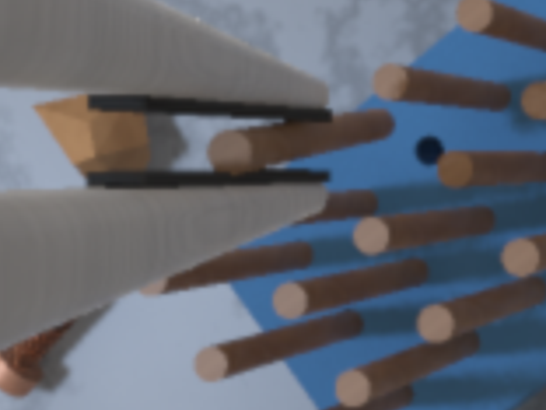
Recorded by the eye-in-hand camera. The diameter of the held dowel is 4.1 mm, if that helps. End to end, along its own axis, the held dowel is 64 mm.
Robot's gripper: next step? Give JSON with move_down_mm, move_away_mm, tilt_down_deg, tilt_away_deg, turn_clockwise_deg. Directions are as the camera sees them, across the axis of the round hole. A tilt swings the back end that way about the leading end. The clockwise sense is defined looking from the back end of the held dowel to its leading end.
{"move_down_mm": 3.3, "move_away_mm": 0.2, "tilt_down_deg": -3, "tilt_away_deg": 6, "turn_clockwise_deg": 0}
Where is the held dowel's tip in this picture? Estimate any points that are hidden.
(379, 124)
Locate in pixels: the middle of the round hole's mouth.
(429, 150)
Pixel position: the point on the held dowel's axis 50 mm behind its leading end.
(272, 144)
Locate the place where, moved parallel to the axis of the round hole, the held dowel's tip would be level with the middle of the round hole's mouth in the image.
(431, 127)
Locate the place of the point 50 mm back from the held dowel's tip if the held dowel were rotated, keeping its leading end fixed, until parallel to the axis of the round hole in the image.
(224, 114)
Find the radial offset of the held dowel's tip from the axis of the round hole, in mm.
3.3 mm
